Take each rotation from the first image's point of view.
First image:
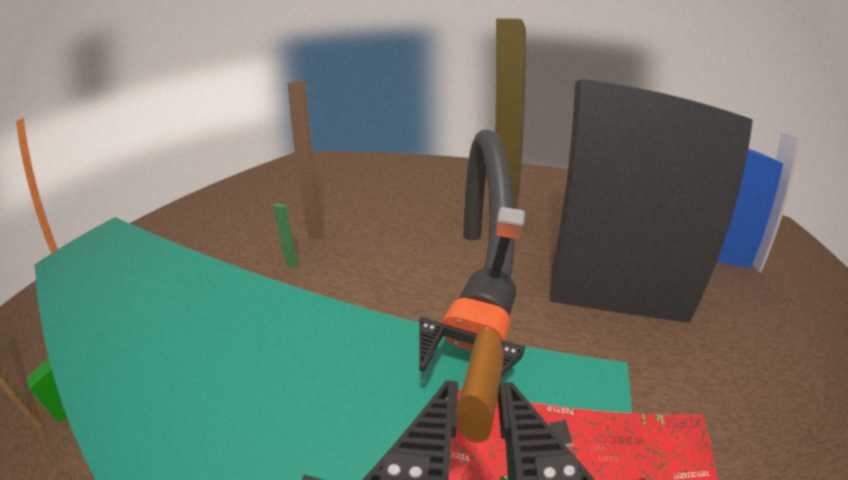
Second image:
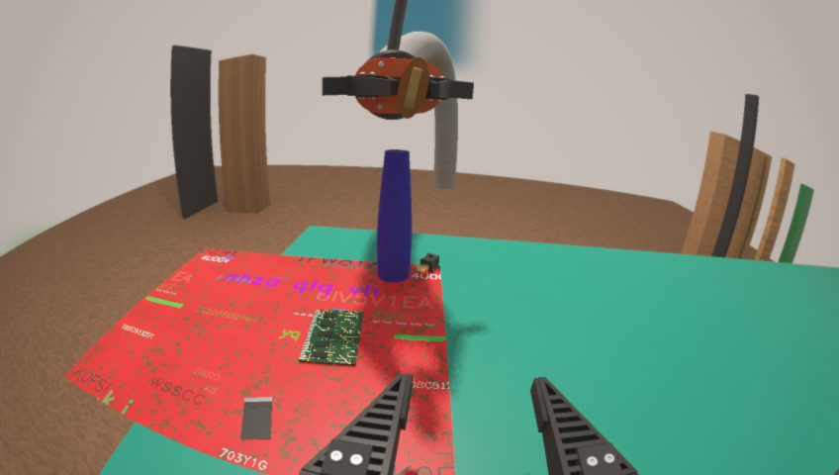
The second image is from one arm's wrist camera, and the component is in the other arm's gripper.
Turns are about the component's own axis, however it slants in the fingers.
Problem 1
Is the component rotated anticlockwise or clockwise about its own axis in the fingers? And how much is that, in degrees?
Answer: anticlockwise, 10°
